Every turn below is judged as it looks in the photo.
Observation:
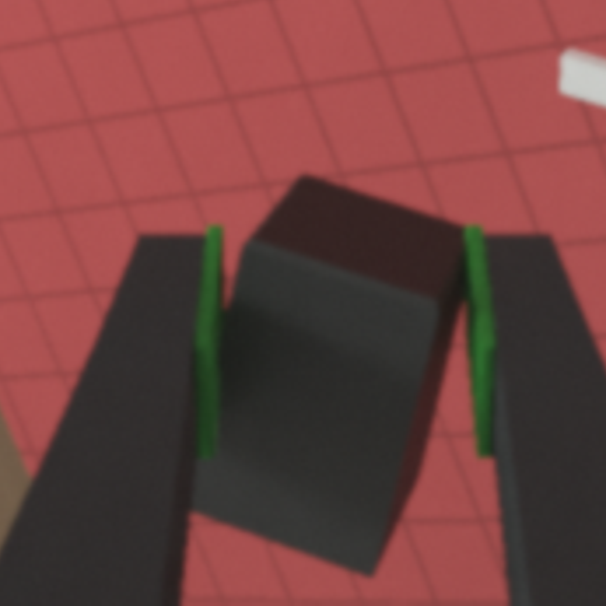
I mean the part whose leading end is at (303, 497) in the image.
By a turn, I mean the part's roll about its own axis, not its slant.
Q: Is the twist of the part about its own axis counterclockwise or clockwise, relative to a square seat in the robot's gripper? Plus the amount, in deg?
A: Clockwise, 15 degrees
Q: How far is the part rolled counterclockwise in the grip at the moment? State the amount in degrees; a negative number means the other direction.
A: -15
